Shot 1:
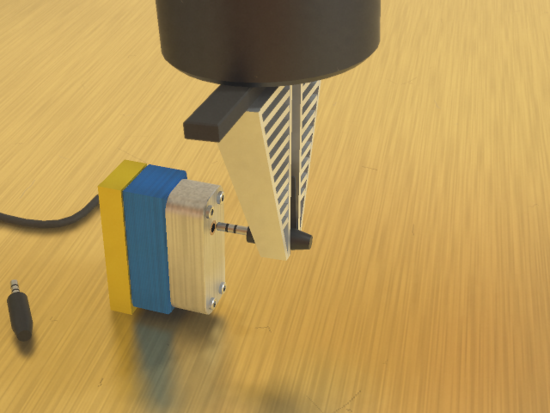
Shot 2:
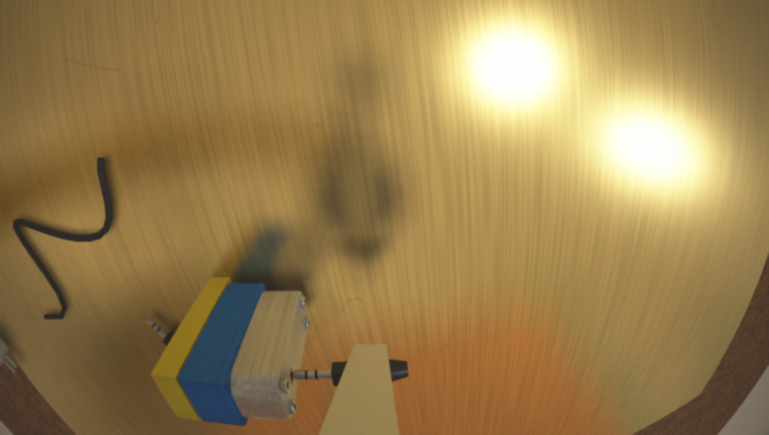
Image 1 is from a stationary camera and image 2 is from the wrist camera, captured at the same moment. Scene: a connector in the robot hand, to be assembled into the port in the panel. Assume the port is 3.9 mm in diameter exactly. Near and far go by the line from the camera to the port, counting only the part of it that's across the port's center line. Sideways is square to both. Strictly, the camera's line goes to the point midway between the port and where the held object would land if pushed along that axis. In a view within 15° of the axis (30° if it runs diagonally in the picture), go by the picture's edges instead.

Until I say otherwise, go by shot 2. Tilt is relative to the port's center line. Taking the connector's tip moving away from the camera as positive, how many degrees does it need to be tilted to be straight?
-2°
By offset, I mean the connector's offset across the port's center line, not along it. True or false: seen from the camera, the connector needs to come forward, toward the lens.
False
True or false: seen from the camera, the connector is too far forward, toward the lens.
True
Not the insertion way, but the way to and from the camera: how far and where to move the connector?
1.2 mm farther from the camera
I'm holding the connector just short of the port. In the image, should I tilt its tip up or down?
Up
